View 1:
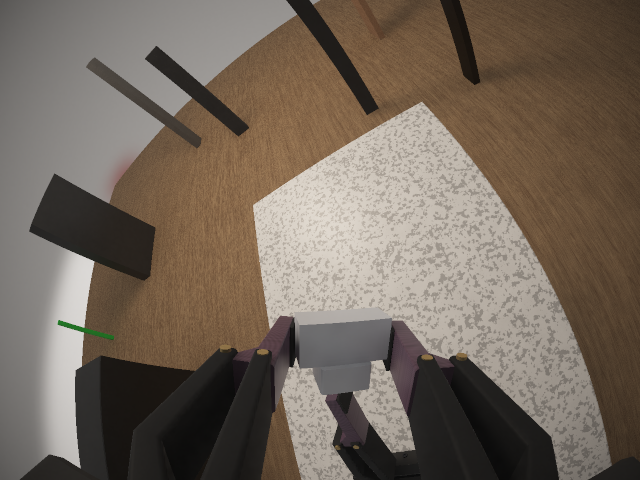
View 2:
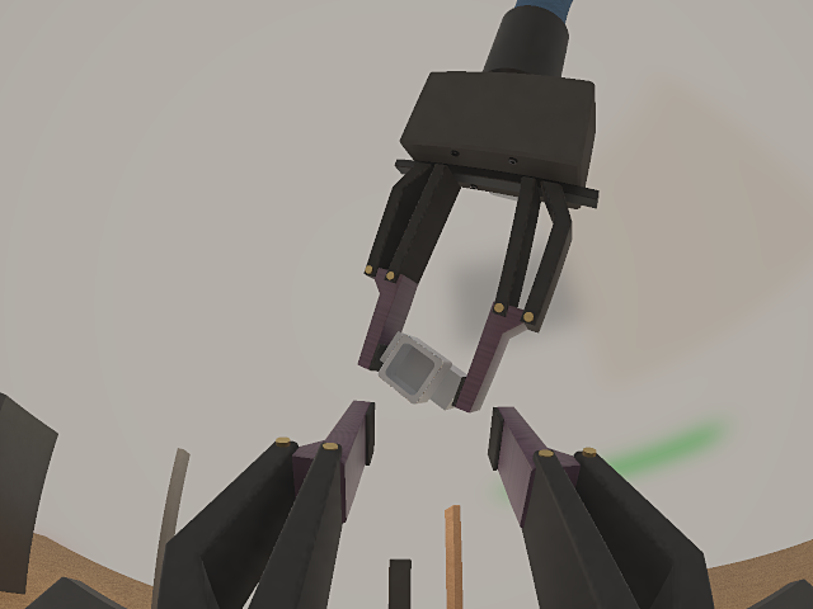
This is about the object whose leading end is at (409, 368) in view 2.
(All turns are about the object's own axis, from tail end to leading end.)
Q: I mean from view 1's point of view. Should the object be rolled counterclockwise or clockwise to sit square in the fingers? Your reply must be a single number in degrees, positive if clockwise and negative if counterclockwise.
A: +14
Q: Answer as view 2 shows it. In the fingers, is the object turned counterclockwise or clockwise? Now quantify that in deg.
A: 14° clockwise
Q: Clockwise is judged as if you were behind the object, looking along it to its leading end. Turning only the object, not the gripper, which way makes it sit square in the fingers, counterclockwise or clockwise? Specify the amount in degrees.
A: 14° clockwise
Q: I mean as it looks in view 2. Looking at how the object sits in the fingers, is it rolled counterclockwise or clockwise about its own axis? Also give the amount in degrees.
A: 14° clockwise
